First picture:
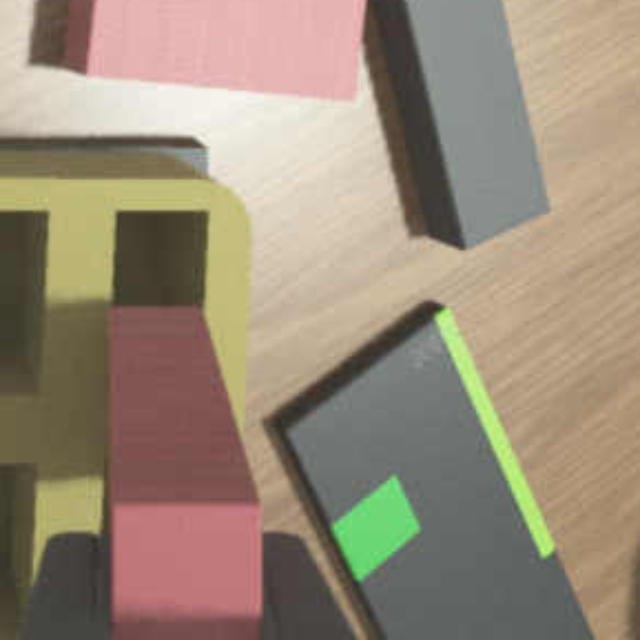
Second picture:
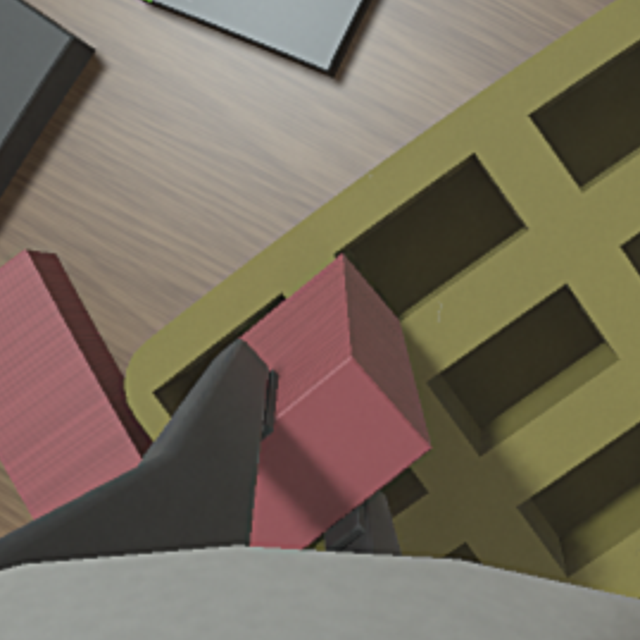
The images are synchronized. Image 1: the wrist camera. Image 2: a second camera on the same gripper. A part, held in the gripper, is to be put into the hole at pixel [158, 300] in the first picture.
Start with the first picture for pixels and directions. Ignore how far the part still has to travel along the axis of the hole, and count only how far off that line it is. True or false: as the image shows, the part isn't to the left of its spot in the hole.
False

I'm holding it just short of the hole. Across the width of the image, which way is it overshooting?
To the left.

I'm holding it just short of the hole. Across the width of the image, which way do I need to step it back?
To the right.

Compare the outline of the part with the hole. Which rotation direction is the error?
Counterclockwise

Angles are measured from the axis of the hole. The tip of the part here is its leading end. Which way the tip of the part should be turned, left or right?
It should be turned to the left.

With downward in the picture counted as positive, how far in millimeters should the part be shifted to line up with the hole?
-15.2 mm

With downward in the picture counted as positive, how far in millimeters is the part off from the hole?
+15.2 mm

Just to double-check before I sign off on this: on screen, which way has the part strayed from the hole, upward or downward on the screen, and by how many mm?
Downward, 15.2 mm
